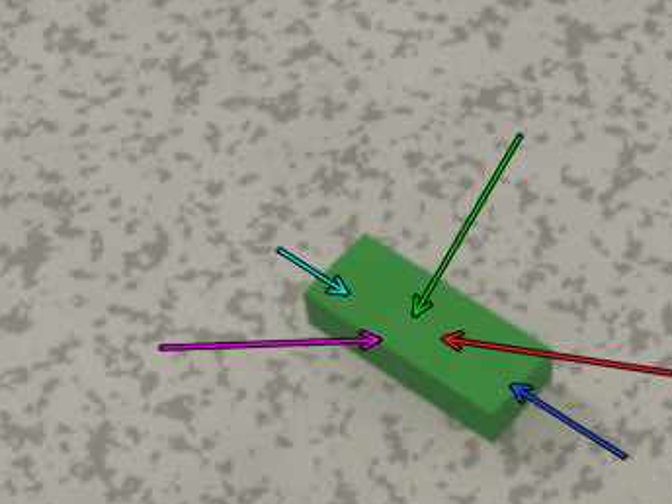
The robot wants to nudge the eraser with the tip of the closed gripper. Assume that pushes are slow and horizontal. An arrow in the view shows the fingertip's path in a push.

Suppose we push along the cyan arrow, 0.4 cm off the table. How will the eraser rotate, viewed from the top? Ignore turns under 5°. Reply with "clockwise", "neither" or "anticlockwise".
neither
